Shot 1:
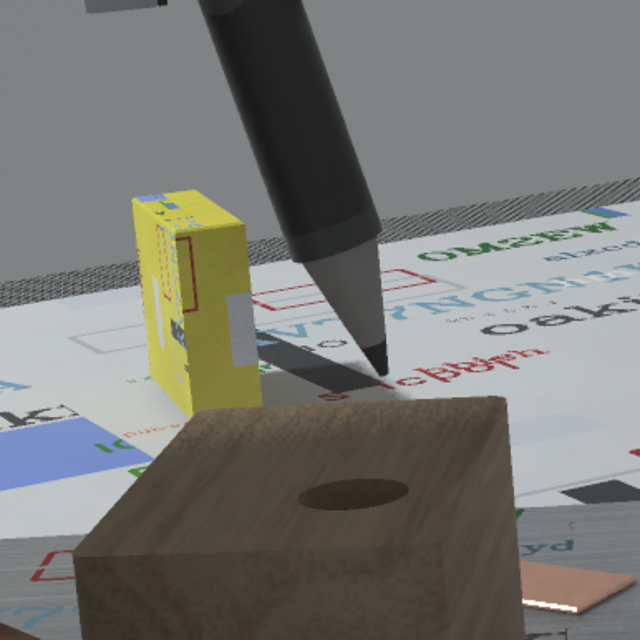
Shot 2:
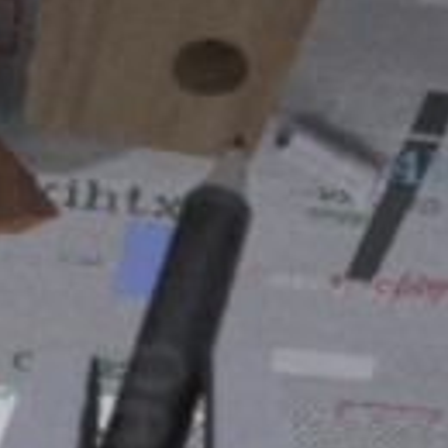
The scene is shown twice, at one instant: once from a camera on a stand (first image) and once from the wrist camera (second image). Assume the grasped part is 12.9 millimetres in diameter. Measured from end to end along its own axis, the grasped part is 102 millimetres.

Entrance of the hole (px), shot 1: x=353, y=494
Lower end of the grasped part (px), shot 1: x=384, y=375
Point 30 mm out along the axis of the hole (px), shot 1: x=333, y=279
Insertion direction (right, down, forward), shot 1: [0.08, 0.98, 0.19]
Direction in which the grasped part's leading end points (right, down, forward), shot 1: [0.33, 0.92, 0.20]
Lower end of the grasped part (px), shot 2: x=240, y=137
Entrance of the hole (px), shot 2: x=210, y=68
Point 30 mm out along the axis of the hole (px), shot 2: x=212, y=180
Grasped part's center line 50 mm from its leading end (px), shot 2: x=173, y=349
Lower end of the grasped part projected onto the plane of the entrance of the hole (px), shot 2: x=237, y=77
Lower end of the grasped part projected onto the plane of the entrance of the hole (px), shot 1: x=394, y=494
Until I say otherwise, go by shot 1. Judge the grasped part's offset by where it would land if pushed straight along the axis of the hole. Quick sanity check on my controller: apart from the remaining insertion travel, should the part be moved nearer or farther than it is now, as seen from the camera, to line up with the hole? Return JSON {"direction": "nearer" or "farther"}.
{"direction": "farther"}
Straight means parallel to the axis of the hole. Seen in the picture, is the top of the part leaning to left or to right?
left
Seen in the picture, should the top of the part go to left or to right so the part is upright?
right
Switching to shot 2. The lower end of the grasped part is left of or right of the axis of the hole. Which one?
Right
